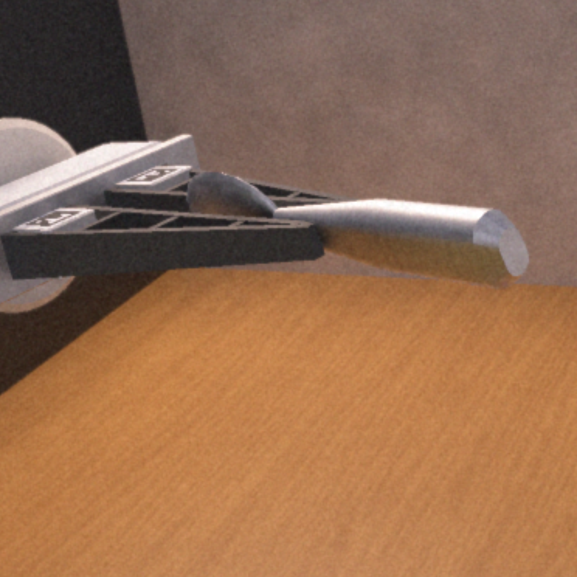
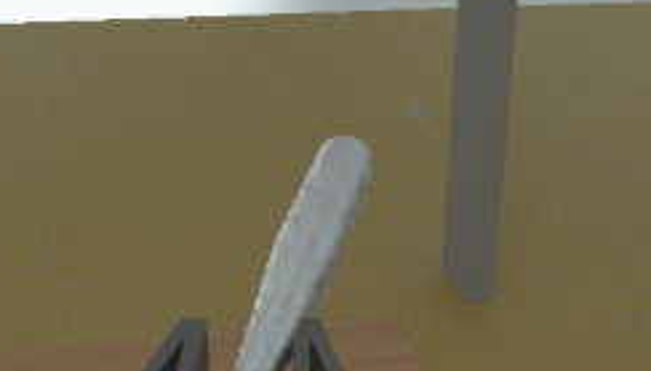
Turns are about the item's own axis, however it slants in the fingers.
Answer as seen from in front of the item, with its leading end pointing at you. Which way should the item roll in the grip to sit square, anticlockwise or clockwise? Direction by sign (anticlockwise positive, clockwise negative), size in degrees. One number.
-15
